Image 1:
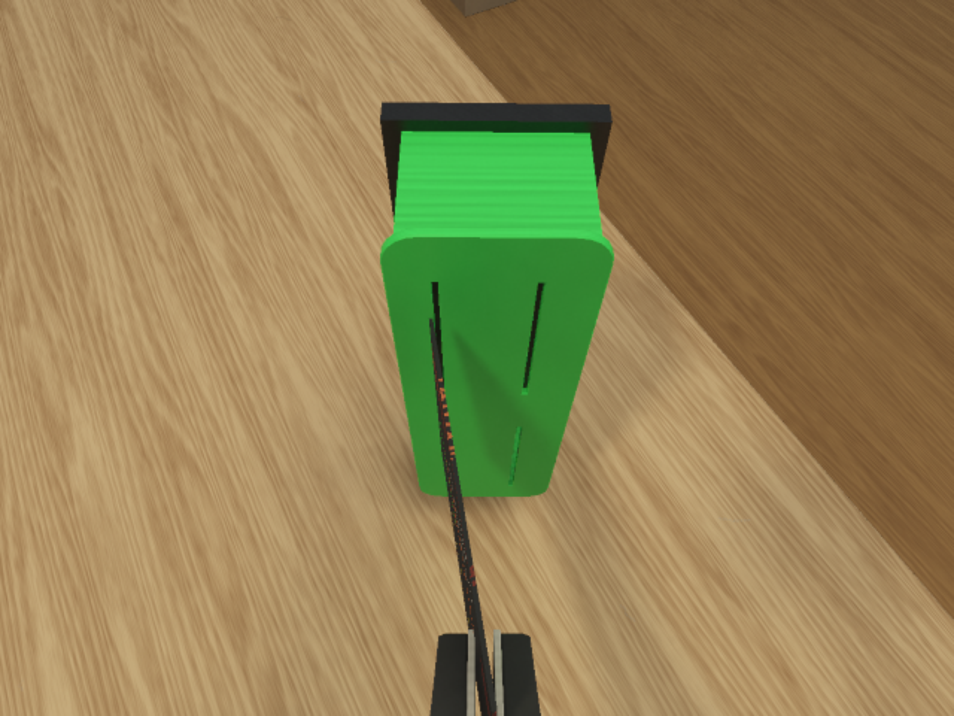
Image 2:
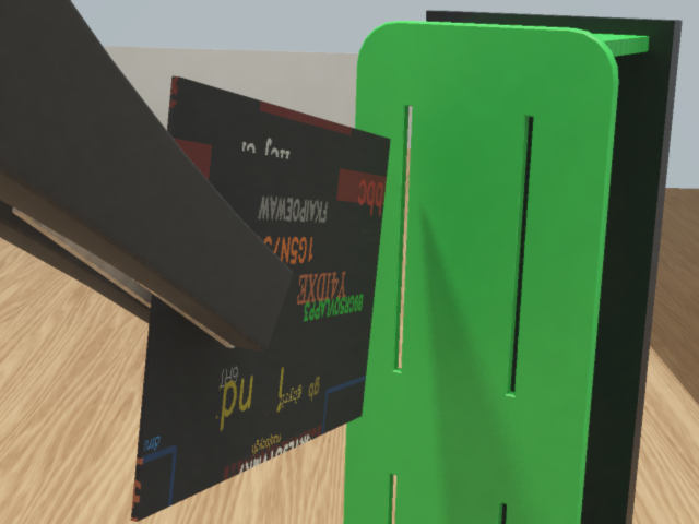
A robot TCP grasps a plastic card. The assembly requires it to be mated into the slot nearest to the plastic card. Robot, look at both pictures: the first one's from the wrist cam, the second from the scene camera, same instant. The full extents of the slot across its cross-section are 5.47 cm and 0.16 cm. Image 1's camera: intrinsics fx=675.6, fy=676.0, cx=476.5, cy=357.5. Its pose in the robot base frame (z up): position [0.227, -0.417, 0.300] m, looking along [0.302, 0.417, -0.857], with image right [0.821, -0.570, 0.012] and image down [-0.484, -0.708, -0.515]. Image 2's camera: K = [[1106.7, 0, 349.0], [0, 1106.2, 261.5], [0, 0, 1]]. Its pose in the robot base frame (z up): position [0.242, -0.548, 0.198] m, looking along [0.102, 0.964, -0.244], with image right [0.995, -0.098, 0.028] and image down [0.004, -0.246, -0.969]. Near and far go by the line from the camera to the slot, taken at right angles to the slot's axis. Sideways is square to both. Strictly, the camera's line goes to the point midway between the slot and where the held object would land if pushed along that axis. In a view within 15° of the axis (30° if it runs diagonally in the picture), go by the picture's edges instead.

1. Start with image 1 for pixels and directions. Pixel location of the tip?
(437, 391)

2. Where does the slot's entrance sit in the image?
(438, 345)

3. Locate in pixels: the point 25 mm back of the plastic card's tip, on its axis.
(449, 470)

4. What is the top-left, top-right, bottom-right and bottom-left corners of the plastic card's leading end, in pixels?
(429, 322), (432, 321), (444, 447), (441, 447)

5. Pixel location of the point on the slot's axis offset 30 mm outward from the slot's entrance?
(435, 449)

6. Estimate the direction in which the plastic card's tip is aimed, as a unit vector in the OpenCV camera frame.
[-0.16, -0.73, 0.67]

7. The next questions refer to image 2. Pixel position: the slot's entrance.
(402, 242)

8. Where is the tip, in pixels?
(374, 278)

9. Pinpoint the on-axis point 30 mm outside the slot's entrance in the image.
(327, 273)

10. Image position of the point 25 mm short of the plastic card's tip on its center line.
(329, 282)

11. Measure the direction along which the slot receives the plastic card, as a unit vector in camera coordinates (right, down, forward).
[0.49, -0.20, 0.85]

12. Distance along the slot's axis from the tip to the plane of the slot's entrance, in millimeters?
11.3 mm

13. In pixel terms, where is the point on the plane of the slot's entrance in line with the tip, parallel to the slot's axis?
(400, 266)

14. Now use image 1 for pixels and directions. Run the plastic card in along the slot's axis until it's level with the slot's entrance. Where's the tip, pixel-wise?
(438, 354)

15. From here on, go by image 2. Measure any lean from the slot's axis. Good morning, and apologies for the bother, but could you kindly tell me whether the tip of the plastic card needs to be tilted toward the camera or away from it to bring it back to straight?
Toward

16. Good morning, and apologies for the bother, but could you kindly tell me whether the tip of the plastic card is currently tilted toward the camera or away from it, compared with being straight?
Away

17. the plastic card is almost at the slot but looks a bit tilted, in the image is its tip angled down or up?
its tip is angled down.

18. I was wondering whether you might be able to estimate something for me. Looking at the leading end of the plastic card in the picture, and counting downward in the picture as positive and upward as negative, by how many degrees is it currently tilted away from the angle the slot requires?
+6°

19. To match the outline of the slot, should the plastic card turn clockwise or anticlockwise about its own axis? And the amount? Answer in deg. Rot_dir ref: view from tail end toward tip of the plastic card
1 degree clockwise

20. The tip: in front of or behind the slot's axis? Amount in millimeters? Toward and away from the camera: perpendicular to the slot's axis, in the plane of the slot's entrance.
2.6 mm behind

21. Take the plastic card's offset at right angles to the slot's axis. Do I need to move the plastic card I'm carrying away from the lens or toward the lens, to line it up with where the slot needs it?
I need to move it toward the lens.

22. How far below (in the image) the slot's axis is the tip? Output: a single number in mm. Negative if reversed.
4.2

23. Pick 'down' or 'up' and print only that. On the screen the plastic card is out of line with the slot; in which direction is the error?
down

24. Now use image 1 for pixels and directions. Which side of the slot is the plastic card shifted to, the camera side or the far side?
The far side, 4.9 mm.

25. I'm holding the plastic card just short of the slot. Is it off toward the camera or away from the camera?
It's off away from the camera.
